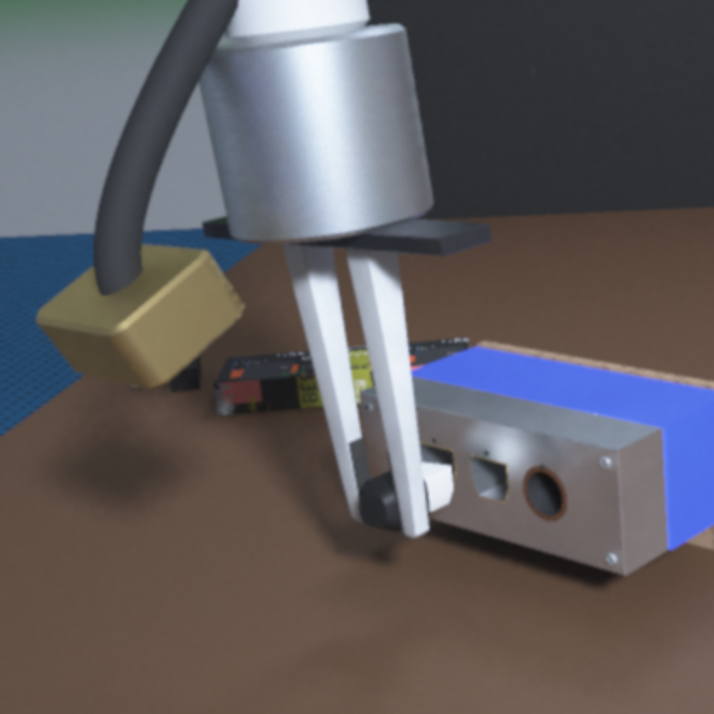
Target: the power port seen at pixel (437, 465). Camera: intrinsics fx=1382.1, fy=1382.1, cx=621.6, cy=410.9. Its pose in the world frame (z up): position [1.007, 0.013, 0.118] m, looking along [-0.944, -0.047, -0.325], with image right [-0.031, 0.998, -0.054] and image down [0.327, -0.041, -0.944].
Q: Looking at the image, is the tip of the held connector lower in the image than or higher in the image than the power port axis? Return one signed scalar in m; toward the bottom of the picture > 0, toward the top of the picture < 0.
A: 0.0053
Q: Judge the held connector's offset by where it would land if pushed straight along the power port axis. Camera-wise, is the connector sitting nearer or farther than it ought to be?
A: nearer
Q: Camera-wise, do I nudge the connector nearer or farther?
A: farther
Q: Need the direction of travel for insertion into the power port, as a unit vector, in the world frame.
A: [-0.81, 0.59, 0.00]
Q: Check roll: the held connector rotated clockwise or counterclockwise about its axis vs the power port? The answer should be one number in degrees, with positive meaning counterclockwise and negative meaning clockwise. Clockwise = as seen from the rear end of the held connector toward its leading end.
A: 3
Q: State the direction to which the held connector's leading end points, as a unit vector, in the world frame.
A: [-0.87, 0.49, -0.06]
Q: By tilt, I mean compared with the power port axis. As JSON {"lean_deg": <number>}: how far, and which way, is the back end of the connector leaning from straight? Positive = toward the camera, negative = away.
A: {"lean_deg": 8}
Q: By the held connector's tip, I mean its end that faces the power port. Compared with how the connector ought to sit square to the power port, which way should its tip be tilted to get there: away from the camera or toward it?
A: Toward it
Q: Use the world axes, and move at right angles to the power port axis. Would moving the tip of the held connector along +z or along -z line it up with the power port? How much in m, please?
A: 0.0002 m -z
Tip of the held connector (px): [434, 482]
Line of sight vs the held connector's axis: 43°
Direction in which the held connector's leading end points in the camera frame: [0.52, -0.25, 0.82]
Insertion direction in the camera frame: [0.61, -0.29, 0.73]
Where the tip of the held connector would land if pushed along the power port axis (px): [458, 470]
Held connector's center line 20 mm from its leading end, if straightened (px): [395, 499]
